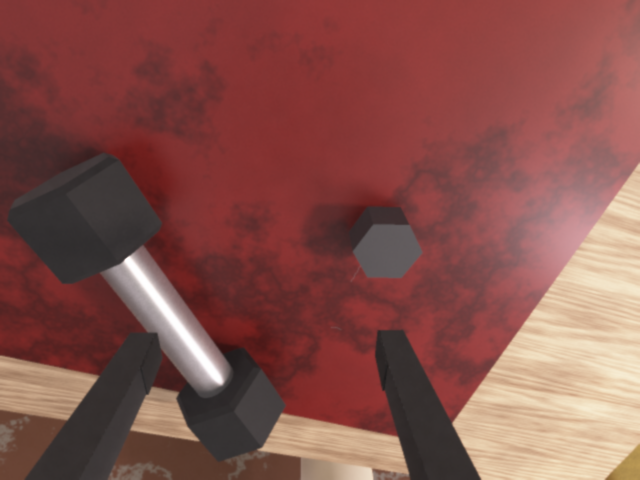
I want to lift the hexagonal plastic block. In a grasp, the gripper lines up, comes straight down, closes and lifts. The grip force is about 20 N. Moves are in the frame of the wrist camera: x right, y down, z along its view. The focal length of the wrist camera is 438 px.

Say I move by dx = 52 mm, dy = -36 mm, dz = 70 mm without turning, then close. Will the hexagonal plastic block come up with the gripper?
No

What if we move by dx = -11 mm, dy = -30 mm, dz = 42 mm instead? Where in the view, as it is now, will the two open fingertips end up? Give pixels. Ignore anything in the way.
(170, 249) and (338, 249)

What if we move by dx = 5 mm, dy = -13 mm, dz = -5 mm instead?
(170, 307) and (393, 305)

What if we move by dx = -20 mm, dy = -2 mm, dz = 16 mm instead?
(121, 330) and (316, 328)
